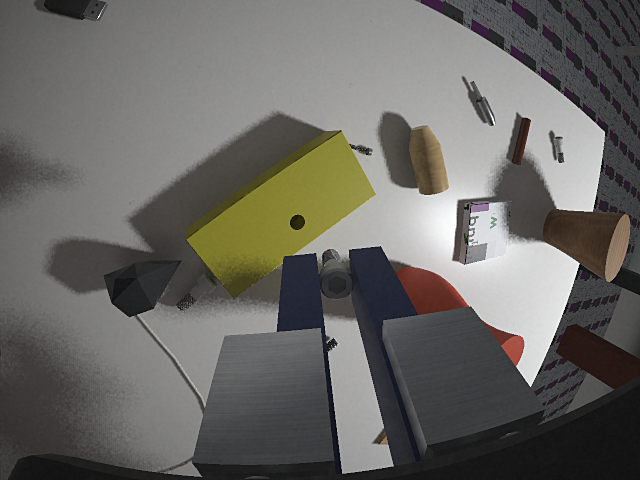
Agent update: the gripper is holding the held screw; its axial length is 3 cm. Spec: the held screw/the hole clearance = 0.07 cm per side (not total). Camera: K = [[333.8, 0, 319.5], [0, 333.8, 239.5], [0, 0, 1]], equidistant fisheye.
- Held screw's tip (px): [330, 257]
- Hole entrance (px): [297, 222]
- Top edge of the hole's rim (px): [297, 214]
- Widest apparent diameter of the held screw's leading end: 18 px
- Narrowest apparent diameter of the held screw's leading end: 16 px
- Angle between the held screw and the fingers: 5.7 degrees
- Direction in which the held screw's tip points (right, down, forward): [-0.05, -0.28, 0.96]
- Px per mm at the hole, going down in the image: 1.6
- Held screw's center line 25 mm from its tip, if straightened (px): [355, 278]
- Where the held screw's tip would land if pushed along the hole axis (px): [293, 225]
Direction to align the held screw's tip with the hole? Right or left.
Right
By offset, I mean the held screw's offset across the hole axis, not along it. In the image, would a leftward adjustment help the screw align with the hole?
No
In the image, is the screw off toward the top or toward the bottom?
Bottom
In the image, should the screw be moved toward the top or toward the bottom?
Top
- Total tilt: 17.6 degrees
